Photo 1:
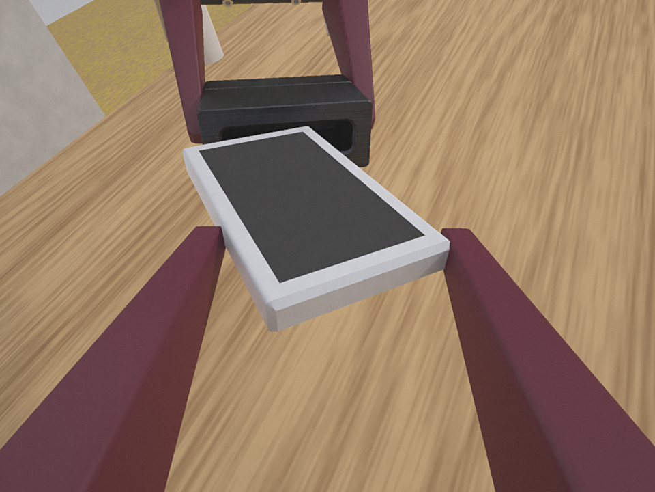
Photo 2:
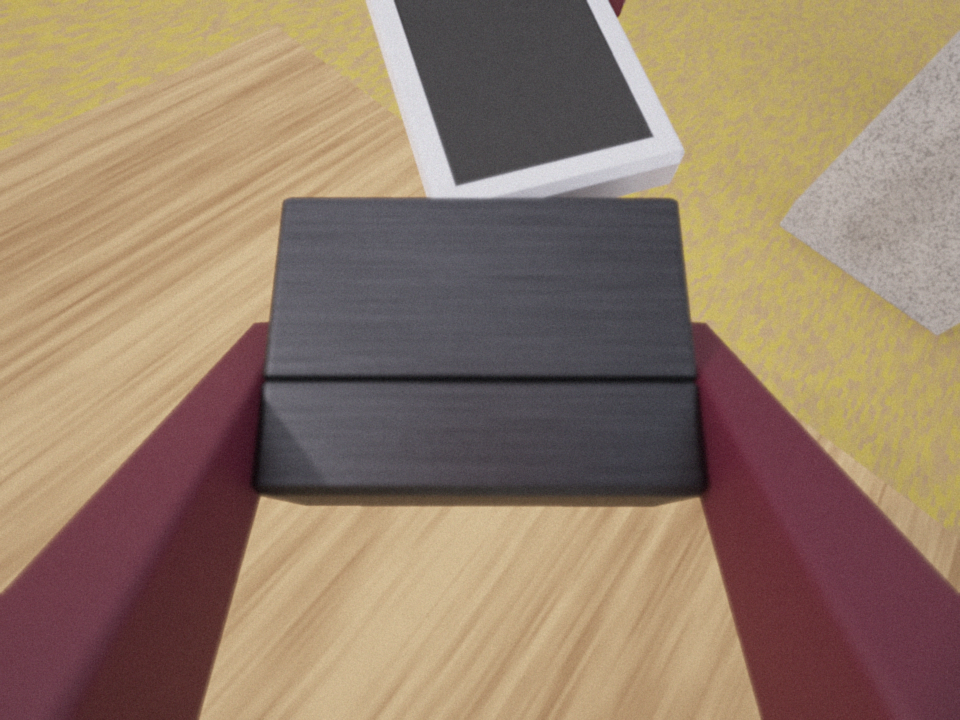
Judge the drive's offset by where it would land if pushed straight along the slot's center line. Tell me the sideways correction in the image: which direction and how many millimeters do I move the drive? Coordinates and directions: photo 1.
Right, 13.7 mm

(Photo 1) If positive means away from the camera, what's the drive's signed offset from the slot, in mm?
-2.7 mm

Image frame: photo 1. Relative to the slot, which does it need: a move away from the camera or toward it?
away

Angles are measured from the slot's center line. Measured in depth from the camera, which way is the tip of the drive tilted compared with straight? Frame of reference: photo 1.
Toward the camera

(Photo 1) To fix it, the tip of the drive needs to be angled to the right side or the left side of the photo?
It needs to be angled to the right side.
